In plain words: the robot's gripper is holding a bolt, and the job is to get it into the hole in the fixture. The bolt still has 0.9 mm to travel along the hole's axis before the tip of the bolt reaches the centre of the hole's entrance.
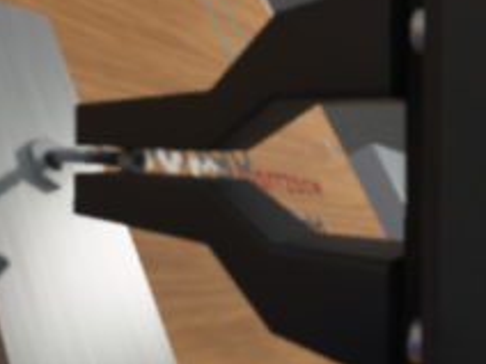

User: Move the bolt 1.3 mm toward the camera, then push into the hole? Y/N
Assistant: No. Swing the bolt's back end 21° up in the image and 26° away from the camera, pivoting on its tip. Then make that move, and slide it straight in.

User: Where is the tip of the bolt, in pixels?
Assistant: (58, 154)

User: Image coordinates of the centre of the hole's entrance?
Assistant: (53, 160)

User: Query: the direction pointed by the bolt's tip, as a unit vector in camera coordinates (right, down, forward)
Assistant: [-0.62, 0.01, 0.79]

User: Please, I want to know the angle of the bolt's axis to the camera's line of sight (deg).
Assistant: 35°

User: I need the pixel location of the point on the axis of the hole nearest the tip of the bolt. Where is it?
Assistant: (56, 158)

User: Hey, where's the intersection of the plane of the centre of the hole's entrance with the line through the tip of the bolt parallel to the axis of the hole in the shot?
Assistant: (55, 156)
